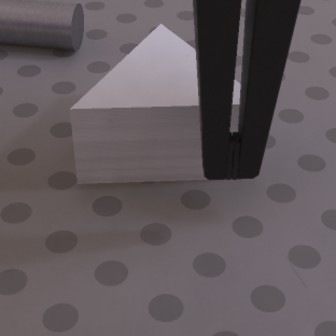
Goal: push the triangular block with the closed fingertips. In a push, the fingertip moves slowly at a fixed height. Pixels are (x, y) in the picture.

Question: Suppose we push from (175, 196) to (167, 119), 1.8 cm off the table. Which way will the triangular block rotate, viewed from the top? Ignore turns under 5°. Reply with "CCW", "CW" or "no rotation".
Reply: no rotation
